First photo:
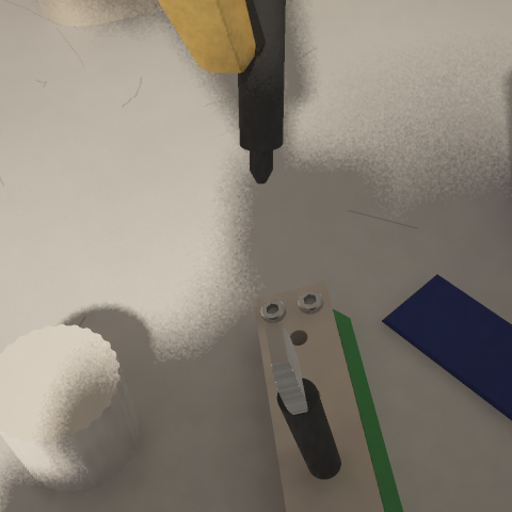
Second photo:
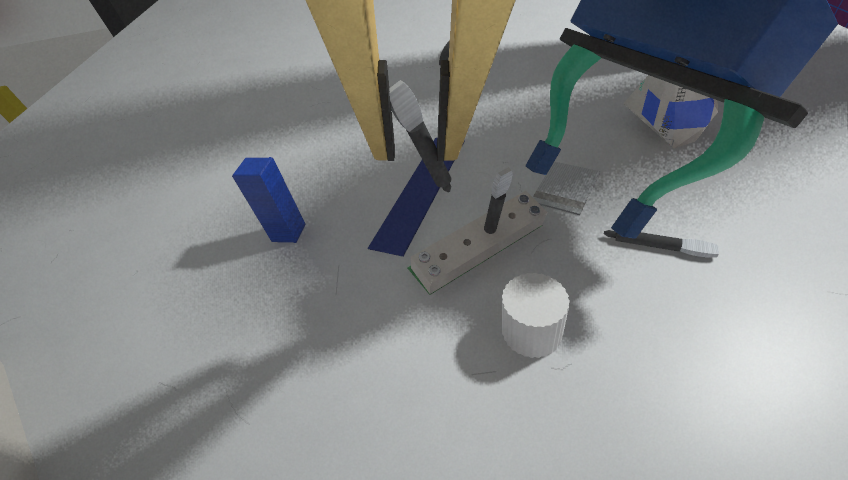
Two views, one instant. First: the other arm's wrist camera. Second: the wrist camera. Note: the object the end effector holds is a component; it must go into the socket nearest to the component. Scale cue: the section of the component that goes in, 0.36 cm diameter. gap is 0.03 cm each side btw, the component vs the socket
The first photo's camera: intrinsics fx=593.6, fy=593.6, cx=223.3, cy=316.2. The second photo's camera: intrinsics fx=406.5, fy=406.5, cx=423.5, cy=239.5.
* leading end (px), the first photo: (261, 181)
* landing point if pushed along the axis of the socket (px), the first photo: (311, 342)
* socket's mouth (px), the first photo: (298, 337)
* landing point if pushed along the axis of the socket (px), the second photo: (443, 250)
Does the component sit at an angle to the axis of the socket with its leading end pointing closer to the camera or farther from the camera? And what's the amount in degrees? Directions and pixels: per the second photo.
1.3° closer
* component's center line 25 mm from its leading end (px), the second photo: (425, 146)
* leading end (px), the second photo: (448, 190)
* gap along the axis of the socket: 48.8 mm
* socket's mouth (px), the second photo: (443, 256)
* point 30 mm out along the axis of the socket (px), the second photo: (446, 223)
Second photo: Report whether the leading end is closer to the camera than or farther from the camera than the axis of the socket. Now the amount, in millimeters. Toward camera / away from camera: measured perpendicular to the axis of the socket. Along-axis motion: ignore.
3.2 mm farther
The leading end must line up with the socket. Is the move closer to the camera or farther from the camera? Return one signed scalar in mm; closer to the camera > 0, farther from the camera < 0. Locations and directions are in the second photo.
3.2
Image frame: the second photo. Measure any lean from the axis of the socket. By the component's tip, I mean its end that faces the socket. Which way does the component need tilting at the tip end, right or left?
Left
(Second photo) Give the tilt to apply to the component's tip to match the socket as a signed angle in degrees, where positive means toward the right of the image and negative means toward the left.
-22.0°
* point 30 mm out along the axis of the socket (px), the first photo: (269, 252)
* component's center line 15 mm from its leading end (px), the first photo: (261, 83)
